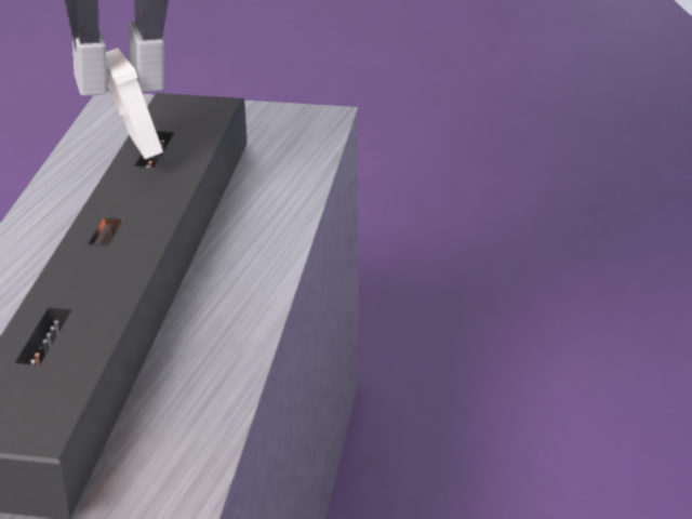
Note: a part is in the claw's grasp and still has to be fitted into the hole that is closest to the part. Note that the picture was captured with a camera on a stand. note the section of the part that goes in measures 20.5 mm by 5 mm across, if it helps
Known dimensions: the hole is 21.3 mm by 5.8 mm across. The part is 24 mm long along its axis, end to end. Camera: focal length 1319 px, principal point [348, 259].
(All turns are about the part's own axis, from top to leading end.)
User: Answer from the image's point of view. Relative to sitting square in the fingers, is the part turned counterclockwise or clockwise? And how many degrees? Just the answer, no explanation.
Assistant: Counterclockwise, 3 degrees
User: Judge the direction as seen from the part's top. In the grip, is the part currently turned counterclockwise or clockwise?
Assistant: Counterclockwise
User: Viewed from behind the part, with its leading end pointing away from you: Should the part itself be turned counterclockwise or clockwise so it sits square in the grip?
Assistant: Clockwise
